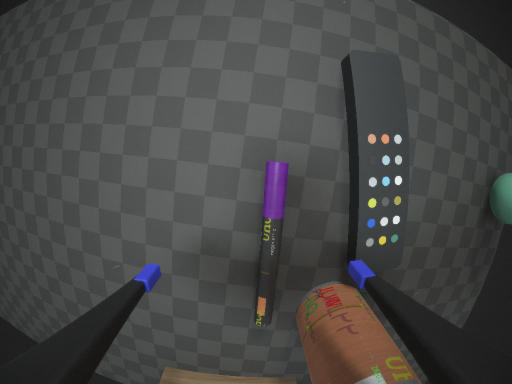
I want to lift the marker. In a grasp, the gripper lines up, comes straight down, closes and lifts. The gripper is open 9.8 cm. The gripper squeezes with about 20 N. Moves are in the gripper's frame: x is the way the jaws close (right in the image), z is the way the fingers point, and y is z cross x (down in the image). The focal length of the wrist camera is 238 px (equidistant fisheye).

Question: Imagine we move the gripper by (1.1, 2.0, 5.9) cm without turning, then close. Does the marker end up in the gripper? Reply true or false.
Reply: false
